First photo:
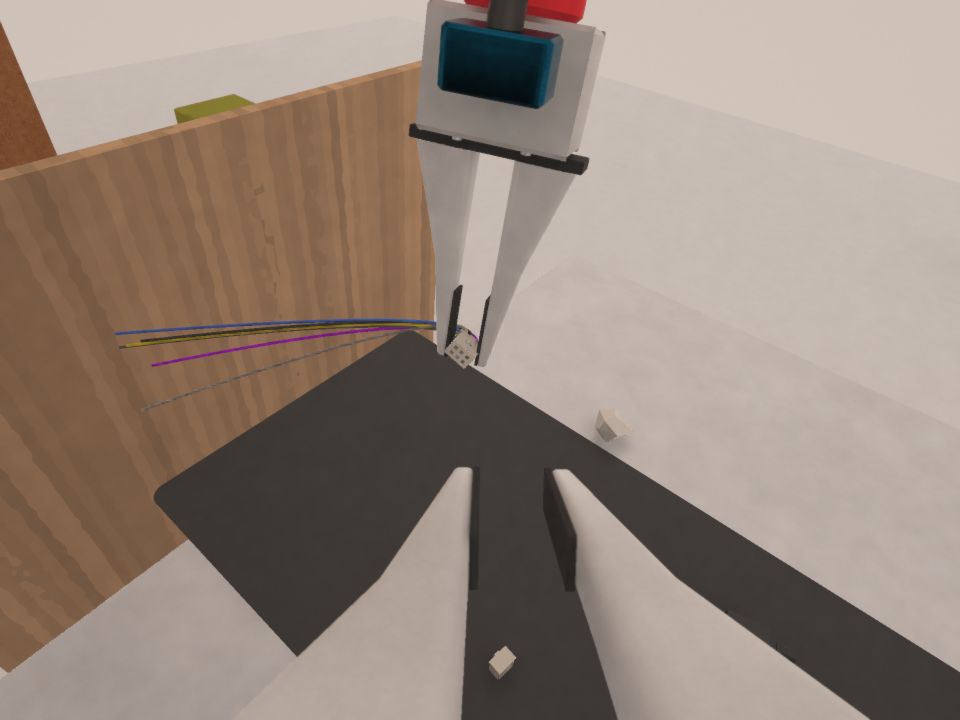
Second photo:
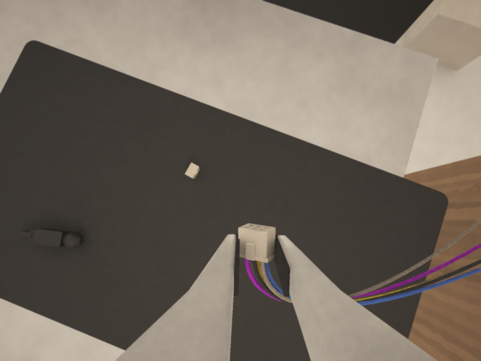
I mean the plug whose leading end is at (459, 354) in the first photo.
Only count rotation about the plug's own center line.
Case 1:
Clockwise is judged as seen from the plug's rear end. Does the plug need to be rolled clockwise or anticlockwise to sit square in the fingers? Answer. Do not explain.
Clockwise
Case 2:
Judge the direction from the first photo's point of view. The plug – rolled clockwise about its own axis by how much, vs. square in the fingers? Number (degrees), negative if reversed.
29
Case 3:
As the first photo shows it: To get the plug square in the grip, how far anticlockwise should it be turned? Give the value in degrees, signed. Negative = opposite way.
29
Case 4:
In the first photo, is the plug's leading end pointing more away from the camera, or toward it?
Toward
